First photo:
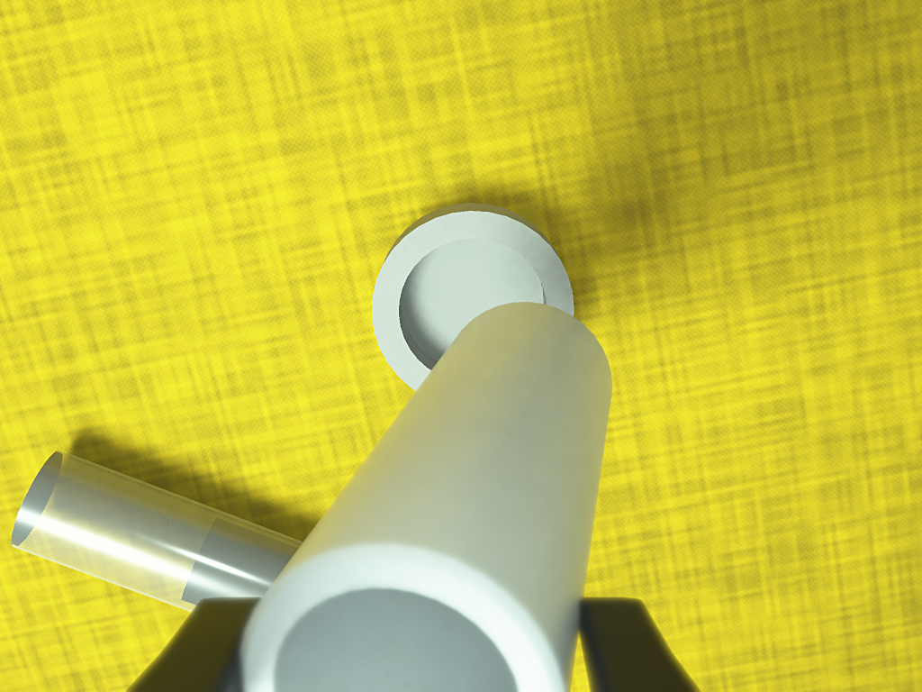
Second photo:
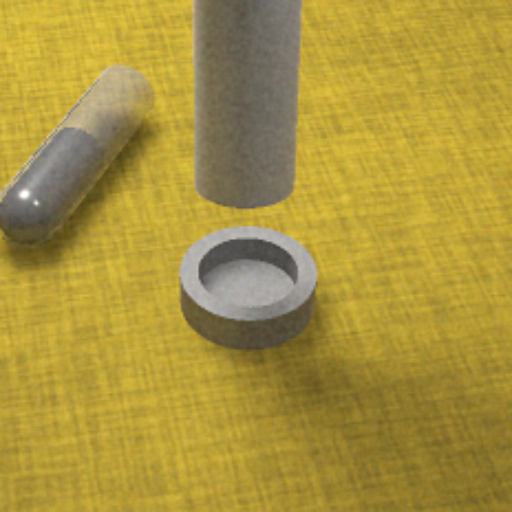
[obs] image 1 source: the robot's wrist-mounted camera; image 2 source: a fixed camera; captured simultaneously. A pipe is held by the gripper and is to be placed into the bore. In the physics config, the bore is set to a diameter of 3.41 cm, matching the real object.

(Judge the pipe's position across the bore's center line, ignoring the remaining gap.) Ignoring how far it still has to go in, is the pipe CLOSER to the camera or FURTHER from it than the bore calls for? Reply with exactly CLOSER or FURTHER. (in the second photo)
CLOSER
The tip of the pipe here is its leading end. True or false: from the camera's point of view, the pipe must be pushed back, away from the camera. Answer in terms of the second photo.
True
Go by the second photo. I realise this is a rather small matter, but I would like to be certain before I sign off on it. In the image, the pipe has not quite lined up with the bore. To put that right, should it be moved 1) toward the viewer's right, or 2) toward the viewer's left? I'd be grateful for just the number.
1
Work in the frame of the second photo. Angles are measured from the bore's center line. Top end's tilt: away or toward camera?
away
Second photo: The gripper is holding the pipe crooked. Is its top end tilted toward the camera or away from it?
away
